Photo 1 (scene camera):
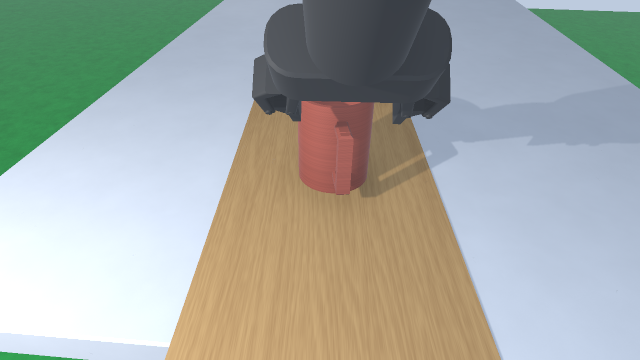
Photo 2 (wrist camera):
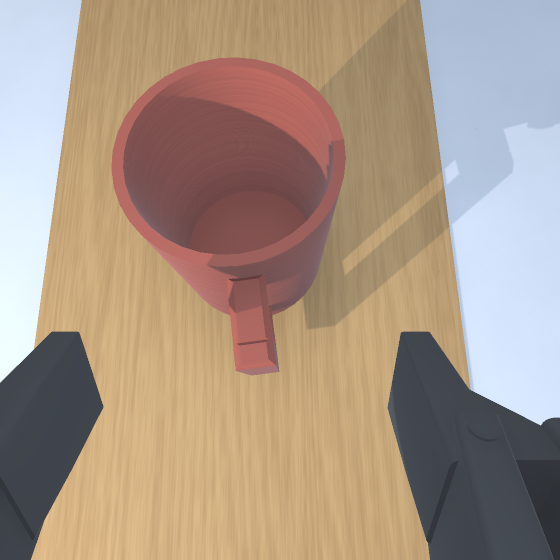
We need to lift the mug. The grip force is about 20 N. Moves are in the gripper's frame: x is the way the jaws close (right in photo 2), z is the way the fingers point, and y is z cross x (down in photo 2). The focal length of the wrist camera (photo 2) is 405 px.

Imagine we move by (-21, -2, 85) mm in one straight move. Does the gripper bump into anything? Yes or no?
Yes
